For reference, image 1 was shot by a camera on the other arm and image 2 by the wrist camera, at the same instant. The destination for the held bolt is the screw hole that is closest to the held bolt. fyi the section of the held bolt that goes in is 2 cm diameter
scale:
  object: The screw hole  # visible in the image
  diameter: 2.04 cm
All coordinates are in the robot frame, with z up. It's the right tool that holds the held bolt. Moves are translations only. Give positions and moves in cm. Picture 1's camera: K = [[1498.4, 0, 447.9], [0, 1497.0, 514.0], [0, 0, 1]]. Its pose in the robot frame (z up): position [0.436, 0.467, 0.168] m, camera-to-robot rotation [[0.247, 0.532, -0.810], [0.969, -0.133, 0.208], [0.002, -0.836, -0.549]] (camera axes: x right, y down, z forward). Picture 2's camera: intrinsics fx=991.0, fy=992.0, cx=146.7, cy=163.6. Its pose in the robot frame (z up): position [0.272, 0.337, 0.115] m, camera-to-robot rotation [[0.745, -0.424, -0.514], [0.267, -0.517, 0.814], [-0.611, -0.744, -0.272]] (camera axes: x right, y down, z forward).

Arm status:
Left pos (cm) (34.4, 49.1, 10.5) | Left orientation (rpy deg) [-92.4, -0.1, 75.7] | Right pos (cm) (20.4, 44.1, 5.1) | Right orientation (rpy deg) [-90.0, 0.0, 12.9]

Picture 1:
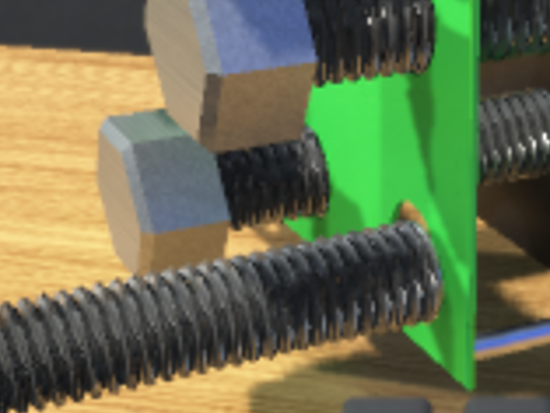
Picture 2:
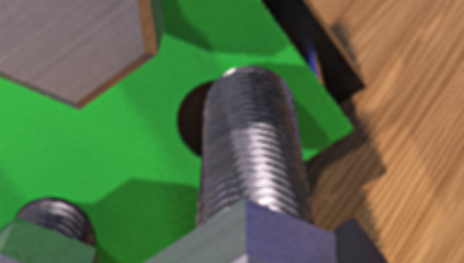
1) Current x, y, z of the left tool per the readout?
(34.4, 49.1, 10.5)
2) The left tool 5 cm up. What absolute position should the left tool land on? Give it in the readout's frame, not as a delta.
(34.4, 49.1, 15.5)
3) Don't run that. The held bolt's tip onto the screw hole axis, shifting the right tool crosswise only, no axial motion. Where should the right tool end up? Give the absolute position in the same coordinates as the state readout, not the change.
(19.6, 43.9, 5.1)
